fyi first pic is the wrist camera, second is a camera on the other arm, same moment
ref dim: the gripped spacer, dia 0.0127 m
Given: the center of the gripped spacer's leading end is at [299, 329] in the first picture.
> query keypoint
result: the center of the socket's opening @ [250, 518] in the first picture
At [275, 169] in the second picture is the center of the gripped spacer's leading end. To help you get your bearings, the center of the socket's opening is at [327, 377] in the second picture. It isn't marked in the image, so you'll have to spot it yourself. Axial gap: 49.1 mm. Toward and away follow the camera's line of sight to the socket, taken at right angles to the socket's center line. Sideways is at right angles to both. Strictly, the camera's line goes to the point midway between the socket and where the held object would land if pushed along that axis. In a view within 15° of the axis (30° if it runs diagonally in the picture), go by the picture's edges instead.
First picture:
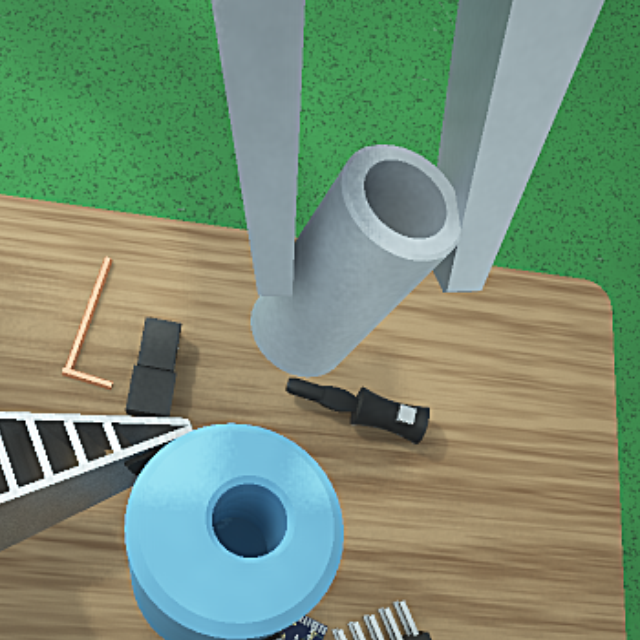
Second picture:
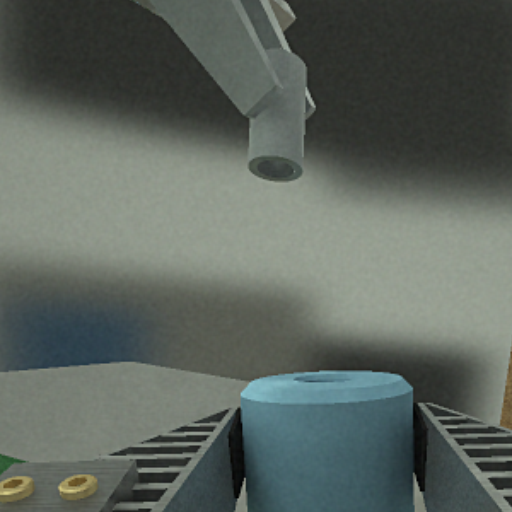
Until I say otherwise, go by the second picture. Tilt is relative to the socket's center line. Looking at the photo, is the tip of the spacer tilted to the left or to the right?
To the left.

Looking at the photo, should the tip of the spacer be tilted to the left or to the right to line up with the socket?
To the right.

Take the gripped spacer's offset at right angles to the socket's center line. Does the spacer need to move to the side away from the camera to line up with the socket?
No

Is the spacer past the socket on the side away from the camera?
Yes

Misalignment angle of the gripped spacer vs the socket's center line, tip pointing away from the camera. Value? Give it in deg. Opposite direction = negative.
-11

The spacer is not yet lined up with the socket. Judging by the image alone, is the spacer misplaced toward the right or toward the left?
Toward the left

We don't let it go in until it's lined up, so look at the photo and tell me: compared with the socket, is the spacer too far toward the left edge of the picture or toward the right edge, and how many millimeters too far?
Toward the left edge, 10.3 mm
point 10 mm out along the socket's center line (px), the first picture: [258, 503]
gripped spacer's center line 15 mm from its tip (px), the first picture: [355, 260]
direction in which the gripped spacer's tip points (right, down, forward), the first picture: [-0.32, 0.33, 0.89]
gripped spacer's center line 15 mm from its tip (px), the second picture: [278, 107]
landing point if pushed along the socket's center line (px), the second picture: [285, 377]
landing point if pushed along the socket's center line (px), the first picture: [248, 459]

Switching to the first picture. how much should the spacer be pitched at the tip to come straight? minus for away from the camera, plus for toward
-5°

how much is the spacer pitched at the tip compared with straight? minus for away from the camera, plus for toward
+5°
